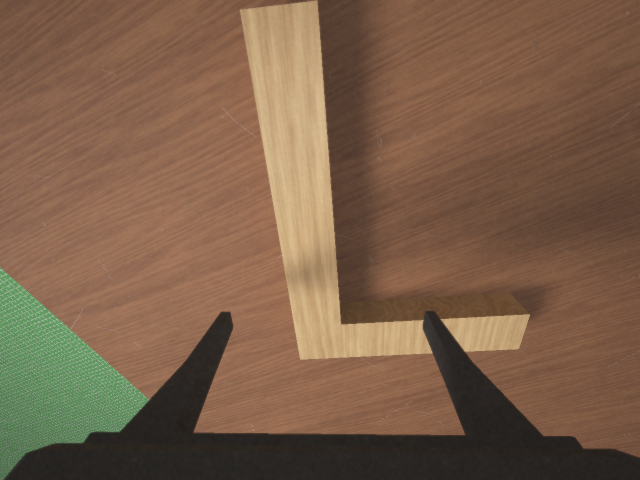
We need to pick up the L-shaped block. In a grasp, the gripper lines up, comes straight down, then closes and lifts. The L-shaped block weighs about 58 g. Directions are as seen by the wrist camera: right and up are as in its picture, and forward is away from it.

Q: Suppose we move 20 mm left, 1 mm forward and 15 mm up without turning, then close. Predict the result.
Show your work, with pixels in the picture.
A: Open fingertips: (185, 281) and (374, 281)
Their height above the table: 28 mm
Way in: clear.
Between the pads: nothing. They close 12 mm short of it.
Answer: The fingers miss it, and close on air.

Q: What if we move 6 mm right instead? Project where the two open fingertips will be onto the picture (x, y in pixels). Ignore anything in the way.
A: (246, 318) and (438, 318)

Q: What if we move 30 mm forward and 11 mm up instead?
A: (250, 281) and (401, 281)

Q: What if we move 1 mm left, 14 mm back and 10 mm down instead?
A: (217, 357) and (435, 357)

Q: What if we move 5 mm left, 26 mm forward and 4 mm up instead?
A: (237, 295) and (393, 295)

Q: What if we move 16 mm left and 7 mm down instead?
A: (192, 335) and (383, 335)

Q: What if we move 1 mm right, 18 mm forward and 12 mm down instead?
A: (245, 332) and (411, 332)

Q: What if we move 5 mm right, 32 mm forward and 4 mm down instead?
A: (260, 309) and (410, 308)

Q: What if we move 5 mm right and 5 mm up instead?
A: (244, 306) and (436, 305)
